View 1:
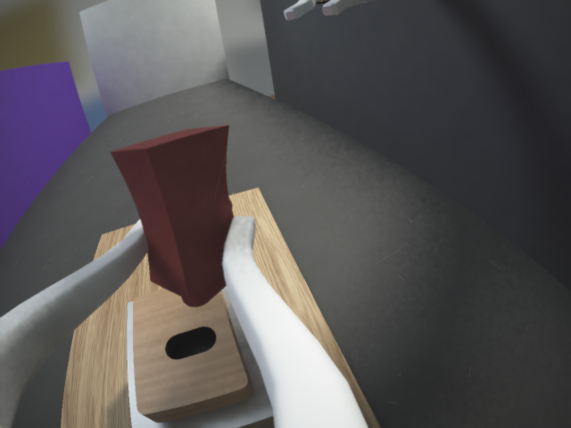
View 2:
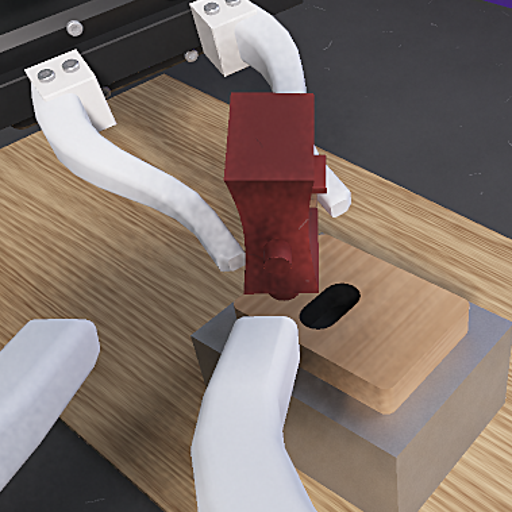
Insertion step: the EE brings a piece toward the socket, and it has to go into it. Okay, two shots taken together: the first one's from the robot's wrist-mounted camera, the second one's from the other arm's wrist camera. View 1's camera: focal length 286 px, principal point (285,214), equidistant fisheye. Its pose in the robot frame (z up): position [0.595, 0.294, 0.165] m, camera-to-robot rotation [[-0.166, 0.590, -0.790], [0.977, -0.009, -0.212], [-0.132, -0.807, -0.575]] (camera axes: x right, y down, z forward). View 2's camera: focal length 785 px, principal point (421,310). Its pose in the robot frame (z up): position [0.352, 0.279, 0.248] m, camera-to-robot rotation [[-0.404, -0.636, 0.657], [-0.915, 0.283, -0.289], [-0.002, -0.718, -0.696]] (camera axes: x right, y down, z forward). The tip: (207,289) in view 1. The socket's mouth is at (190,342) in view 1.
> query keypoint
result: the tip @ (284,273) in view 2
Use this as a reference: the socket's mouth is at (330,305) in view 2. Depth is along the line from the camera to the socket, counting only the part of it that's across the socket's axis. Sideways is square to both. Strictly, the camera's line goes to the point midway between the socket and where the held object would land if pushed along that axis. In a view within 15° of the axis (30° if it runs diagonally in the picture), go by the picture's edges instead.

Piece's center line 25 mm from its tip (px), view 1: (190,231)
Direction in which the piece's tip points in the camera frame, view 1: [0.10, 0.91, 0.40]
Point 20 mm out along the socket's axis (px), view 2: (325,262)
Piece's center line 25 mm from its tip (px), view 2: (279,219)
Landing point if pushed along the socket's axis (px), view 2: (295,337)
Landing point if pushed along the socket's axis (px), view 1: (228,329)

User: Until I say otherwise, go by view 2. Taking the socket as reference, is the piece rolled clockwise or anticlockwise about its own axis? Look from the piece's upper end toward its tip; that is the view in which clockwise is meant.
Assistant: Anticlockwise

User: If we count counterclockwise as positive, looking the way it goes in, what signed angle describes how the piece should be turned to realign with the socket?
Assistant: -40°

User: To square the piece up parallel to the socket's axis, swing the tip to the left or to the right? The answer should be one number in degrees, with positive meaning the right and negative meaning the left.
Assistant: 3

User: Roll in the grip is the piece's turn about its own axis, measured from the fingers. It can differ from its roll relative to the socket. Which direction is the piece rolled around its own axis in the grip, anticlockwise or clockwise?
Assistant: Clockwise

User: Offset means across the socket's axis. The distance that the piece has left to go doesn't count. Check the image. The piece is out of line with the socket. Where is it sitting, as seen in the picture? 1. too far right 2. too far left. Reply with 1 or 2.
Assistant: 2

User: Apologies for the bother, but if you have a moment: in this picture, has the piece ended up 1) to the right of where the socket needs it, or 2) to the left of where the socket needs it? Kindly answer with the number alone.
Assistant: 2

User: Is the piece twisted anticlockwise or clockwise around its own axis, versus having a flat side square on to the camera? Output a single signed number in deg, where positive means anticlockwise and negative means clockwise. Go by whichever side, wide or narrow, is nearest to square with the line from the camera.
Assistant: -5

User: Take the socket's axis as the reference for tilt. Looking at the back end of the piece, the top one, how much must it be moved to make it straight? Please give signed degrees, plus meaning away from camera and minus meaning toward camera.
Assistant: +11°

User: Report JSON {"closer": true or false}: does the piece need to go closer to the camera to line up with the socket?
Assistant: {"closer": false}
